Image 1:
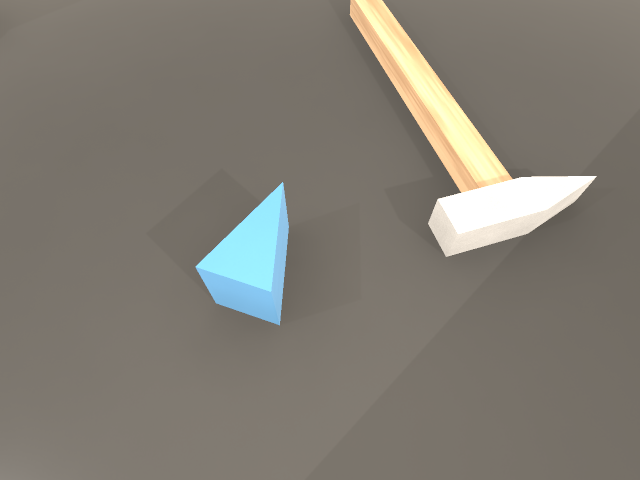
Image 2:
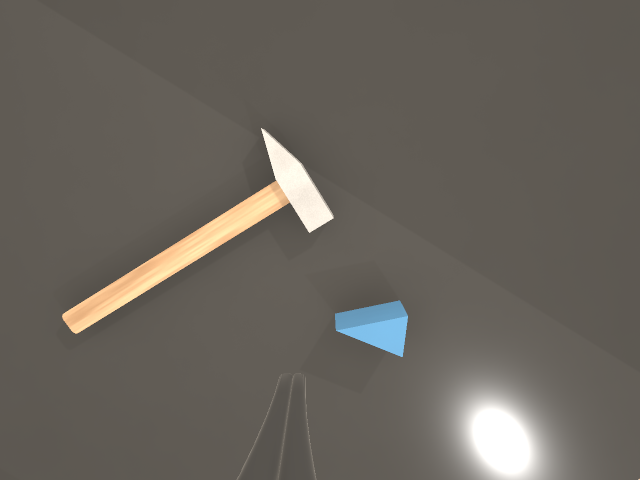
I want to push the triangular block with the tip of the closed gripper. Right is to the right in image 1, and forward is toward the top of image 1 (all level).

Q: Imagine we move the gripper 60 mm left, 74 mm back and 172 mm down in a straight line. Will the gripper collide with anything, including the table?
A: No.
